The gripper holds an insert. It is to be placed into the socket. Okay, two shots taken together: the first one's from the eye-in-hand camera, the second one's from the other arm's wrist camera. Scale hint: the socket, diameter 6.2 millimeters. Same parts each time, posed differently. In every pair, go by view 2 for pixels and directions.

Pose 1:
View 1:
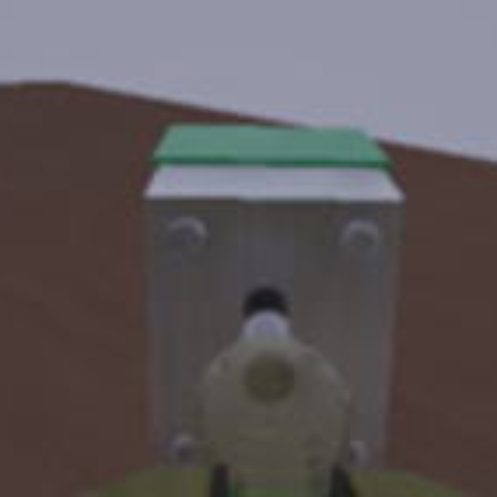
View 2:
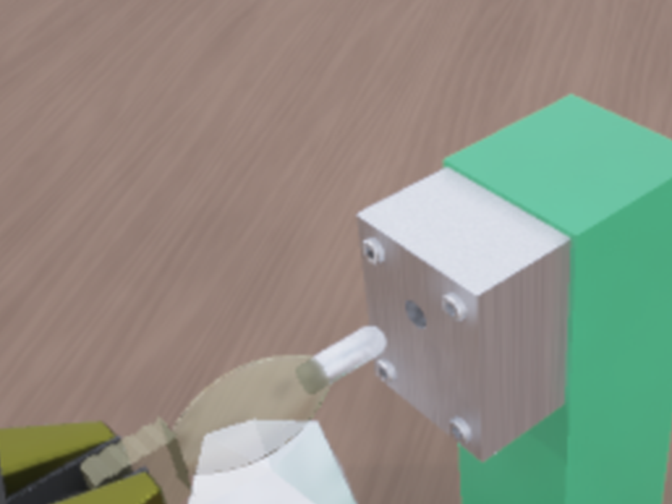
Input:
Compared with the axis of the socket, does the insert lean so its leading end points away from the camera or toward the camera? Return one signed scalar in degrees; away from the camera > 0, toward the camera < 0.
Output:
0

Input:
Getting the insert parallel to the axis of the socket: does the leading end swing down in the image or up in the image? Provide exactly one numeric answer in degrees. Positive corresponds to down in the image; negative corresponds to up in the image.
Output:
0

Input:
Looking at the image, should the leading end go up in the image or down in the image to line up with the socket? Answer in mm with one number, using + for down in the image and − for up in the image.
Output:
0

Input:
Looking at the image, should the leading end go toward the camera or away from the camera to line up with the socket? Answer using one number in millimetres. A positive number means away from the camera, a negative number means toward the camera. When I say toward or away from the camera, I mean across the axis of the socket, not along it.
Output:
0

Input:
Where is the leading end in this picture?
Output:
[378, 336]

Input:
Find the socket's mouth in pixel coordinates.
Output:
[415, 314]

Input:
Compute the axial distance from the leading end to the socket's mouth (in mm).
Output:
9 mm

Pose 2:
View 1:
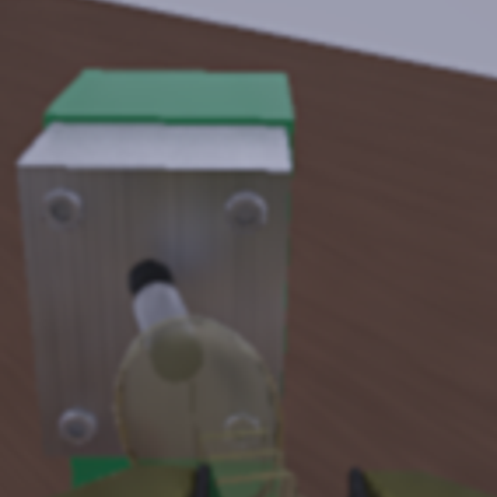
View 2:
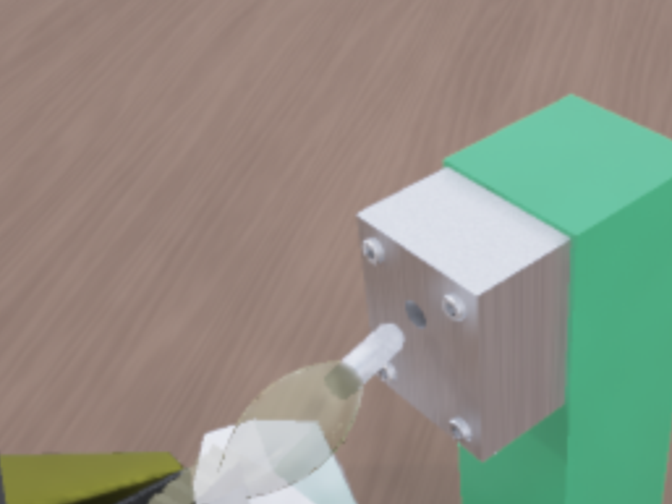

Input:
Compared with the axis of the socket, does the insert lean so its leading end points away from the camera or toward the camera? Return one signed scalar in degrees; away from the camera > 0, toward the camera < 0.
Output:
10

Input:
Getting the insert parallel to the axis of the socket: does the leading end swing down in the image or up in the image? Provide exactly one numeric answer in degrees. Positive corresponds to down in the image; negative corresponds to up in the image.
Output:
10

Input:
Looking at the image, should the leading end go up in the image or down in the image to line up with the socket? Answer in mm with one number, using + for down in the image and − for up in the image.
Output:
-1

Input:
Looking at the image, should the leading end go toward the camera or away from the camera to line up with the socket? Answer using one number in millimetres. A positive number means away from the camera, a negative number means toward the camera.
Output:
1

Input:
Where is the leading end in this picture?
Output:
[394, 333]

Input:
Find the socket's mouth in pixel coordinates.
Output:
[415, 314]

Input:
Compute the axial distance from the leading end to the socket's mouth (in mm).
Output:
6 mm

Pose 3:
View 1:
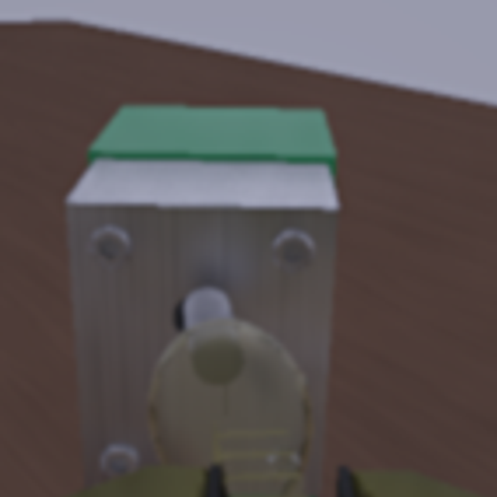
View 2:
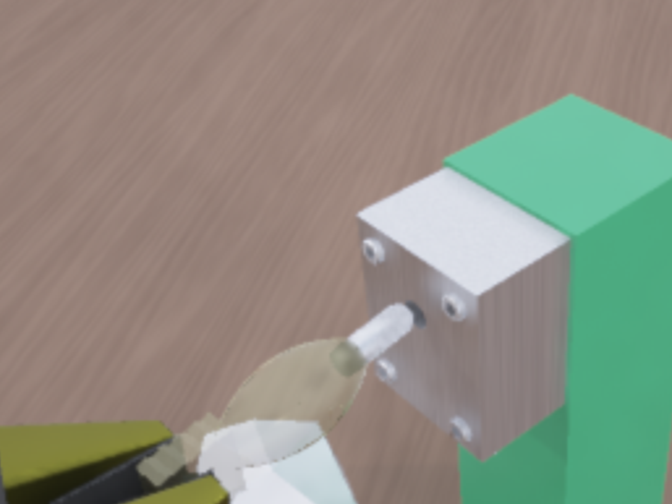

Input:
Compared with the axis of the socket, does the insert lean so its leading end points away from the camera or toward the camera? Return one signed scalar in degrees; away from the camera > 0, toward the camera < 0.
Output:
5

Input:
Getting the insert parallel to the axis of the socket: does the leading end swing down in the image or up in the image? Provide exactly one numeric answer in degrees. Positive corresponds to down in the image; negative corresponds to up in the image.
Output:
6

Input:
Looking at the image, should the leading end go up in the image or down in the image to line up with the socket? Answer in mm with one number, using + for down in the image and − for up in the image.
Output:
1

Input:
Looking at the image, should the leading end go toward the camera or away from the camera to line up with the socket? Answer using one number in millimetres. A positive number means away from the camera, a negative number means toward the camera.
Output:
3

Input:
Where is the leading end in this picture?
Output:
[404, 314]

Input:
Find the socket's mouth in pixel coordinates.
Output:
[415, 314]

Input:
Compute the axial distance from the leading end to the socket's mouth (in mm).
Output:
4 mm

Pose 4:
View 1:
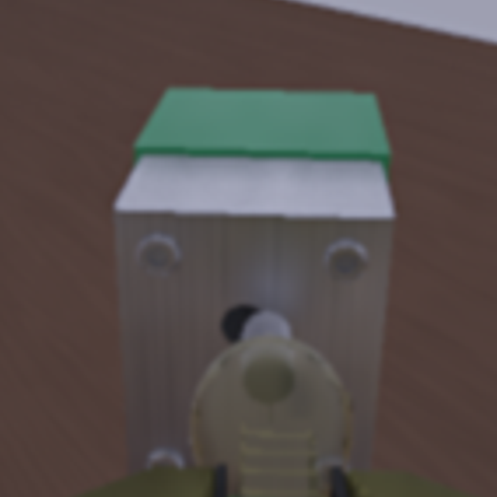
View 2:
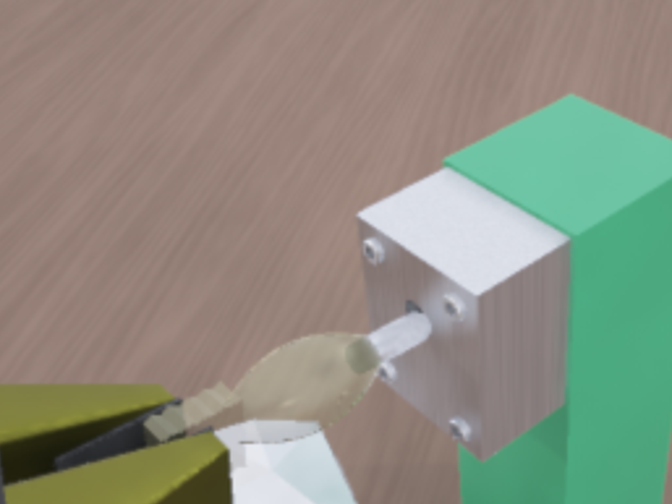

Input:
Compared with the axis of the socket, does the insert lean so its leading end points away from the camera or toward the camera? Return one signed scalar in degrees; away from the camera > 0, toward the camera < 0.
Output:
7

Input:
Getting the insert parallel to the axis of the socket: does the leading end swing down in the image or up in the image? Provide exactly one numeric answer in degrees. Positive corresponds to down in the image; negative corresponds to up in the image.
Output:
-3

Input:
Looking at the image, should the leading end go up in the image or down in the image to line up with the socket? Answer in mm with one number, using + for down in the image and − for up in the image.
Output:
-2

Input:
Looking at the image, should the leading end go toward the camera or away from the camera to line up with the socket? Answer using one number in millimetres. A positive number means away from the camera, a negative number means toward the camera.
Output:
2

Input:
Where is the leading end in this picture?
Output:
[423, 323]

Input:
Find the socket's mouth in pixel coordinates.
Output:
[415, 314]

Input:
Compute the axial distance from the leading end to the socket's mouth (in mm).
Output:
0 mm

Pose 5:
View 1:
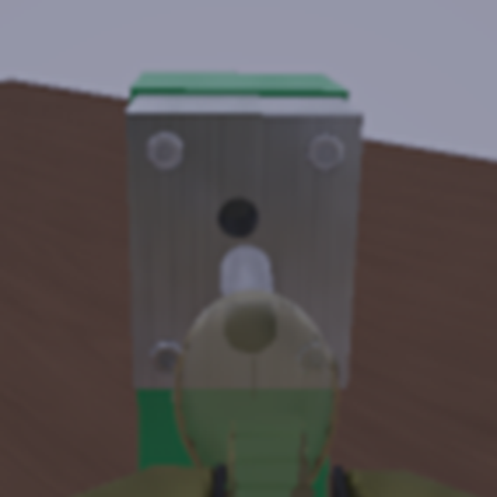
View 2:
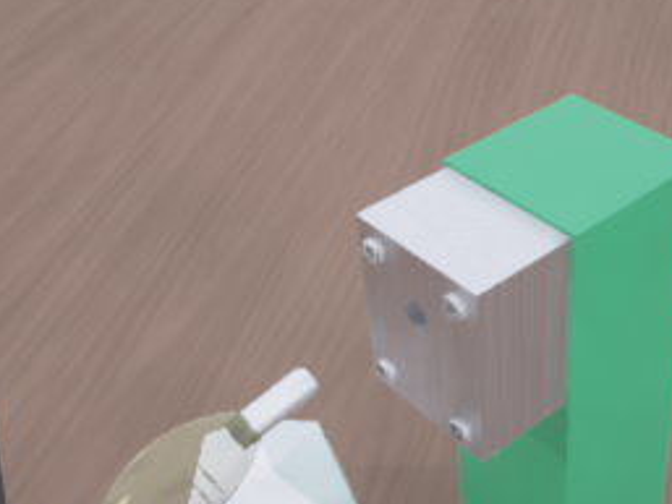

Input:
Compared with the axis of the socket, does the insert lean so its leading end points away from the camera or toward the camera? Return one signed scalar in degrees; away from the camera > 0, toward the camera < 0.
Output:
-8

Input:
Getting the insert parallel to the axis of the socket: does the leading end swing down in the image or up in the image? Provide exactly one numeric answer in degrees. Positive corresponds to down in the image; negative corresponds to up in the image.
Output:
7

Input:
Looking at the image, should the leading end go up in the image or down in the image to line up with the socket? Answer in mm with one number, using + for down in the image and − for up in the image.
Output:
0

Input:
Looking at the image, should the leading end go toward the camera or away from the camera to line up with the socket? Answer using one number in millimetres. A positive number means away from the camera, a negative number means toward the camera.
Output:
0

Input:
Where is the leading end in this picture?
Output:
[310, 378]

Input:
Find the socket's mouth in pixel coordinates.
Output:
[415, 314]

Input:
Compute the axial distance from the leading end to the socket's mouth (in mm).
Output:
25 mm

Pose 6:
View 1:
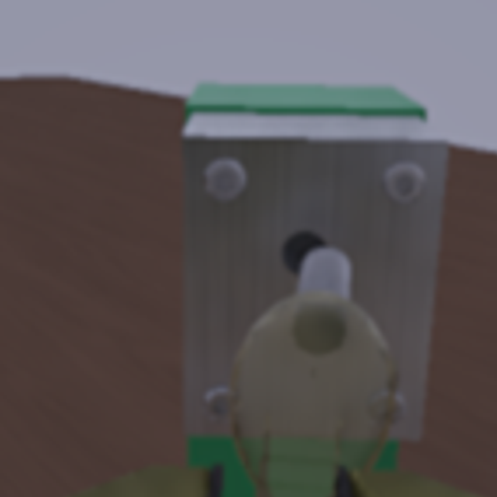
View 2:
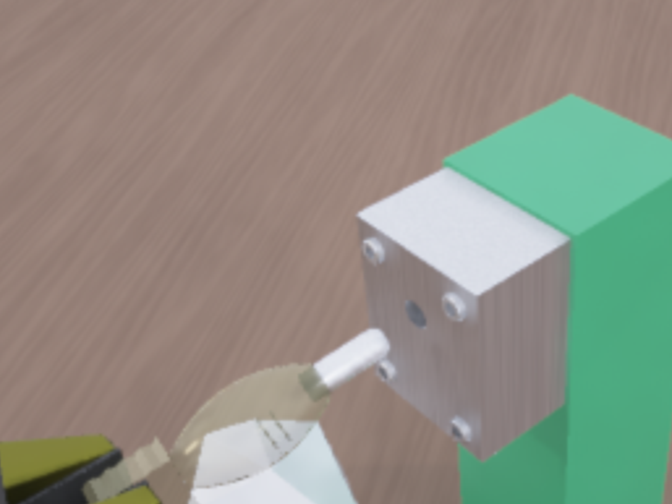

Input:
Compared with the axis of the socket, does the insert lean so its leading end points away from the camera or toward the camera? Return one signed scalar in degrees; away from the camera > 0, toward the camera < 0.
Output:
-12

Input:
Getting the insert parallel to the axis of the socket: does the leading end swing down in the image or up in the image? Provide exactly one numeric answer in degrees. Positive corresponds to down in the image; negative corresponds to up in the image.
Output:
2

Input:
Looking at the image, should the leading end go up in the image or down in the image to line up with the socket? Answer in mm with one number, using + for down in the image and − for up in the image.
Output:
-1

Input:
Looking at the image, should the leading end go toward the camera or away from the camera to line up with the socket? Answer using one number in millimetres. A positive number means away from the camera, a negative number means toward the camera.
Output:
2

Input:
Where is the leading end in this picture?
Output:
[383, 338]

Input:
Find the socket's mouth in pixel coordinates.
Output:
[415, 314]

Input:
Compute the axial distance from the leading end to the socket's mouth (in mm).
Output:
10 mm
